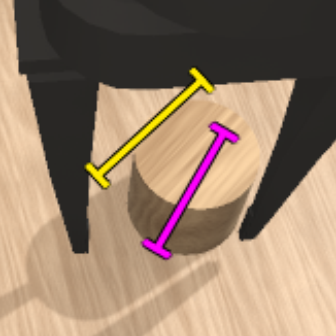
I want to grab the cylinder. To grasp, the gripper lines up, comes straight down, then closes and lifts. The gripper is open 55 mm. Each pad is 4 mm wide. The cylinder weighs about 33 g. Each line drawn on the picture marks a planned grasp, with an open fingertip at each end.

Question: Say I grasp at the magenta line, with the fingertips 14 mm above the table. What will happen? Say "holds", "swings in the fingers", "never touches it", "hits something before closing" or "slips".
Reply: holds
